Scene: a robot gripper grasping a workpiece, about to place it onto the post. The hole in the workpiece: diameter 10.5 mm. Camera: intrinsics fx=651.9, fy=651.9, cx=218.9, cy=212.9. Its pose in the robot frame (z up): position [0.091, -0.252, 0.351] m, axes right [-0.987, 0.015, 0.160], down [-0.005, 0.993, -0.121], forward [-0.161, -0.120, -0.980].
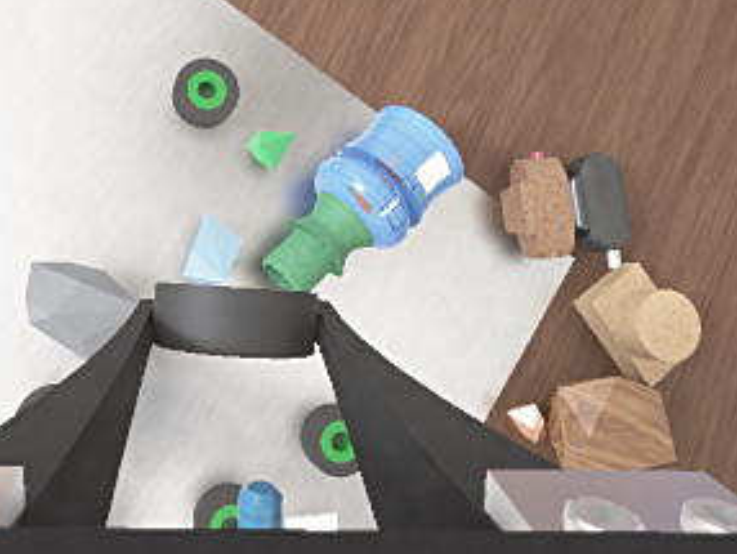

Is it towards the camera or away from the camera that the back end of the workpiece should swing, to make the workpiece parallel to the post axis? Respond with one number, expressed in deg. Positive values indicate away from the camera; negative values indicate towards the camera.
-11

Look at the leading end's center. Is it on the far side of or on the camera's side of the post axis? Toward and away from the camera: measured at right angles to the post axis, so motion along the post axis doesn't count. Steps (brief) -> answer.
Leading end at [233, 349], post at [261, 487]
Gap along the axis ≈ 29.4 mm
Pushed straight on, it lands at [230, 478]
Its miss has a component of 7.2 px away from the camera
Scale that way ≈ 2.24 px/mm
Offset = 7.2 / 2.24 = 3.2 mm
Answer: Far side

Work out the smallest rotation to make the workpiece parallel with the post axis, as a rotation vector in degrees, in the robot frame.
[-11, 1, 4]

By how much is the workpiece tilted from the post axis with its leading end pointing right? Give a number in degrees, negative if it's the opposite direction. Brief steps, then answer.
Leading end at [233, 349]
10 mm back along its center line: [235, 303]
If it were straight, that would be at [233, 304]
The difference has a component of 1.7 px right
At about 4.57 px/mm, that's 1.7 / 4.57 = 0.4 mm
Its back end leans asin(0.4 / 10) = 2° that way, so its leading end points left
Answer: -2

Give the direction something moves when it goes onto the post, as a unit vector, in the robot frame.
[0.00, 0.98, -0.20]

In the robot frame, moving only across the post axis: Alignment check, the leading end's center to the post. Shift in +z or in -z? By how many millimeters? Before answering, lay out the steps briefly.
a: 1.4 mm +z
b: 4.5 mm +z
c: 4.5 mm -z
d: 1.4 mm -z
Move right ≈ 6.8 mm, along [-0.98, 0.04, 0.21]
Move away from the camera ≈ -3.2 mm, along [-0.21, -0.20, -0.96]
z: 6.8 × 0.21 + -3.2 × -0.96 = 4.5 mm
Answer: b

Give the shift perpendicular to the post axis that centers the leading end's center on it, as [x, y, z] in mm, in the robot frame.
[-6.0, 0.9, 4.5]

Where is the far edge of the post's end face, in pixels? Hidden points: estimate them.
[260, 480]

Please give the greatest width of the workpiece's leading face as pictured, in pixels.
164

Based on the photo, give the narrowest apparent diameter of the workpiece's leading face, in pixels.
15

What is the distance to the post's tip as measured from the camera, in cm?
15.4 cm

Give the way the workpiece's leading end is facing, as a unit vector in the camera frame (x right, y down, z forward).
[-0.07, 0.99, -0.11]
